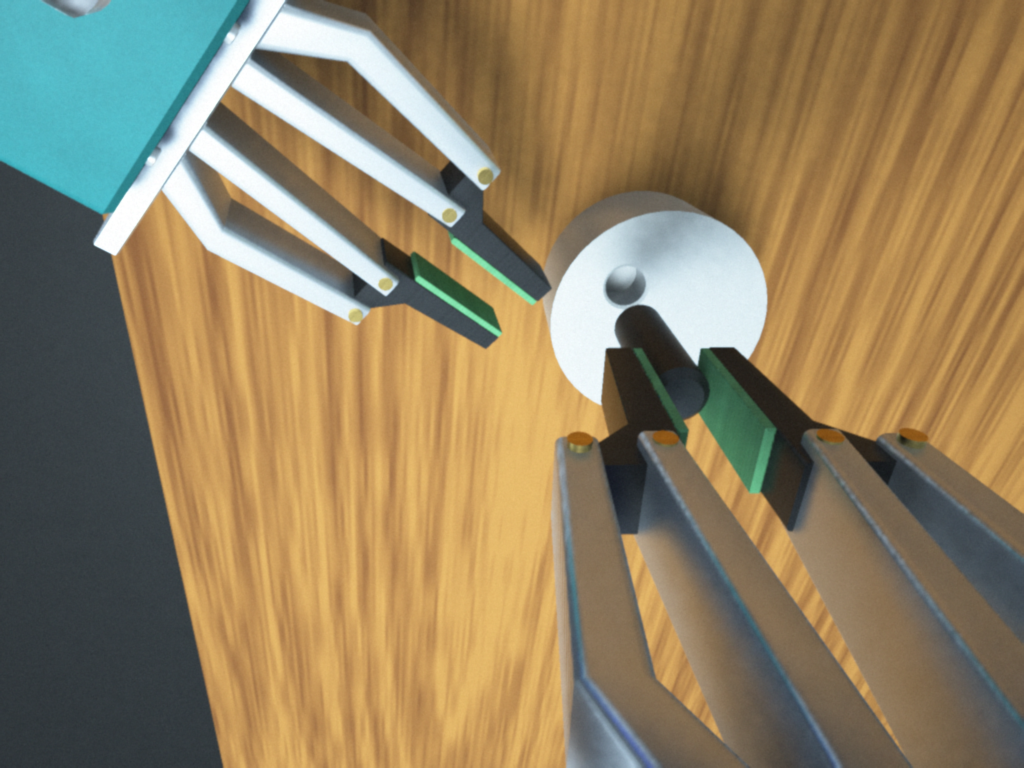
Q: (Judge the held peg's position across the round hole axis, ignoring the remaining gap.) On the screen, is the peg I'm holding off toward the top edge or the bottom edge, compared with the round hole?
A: bottom
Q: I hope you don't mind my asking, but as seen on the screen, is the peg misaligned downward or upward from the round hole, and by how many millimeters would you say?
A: Downward, 1.0 mm
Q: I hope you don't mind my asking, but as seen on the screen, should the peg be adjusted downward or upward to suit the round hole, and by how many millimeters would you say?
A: Upward, 1.0 mm
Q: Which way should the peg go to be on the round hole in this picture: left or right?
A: right
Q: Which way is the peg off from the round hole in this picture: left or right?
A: left
